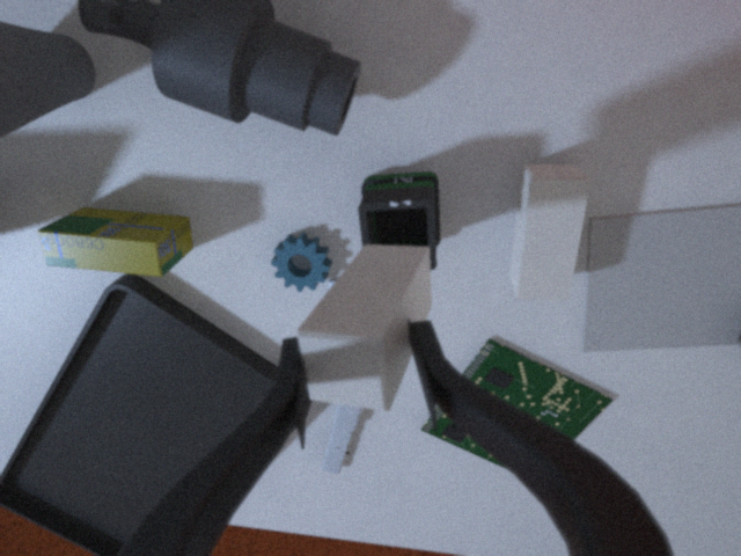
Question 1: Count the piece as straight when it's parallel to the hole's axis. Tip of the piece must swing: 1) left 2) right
1
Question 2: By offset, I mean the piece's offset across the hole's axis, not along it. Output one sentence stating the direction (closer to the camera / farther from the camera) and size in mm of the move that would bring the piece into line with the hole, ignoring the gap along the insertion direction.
Move it 1 mm closer to the camera.
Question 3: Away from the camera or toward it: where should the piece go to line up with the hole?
Toward it
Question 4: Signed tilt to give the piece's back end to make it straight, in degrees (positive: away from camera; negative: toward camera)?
-3°
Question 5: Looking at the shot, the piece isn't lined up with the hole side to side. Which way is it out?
Right
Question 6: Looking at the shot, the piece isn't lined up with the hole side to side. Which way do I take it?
Left
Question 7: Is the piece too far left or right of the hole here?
right
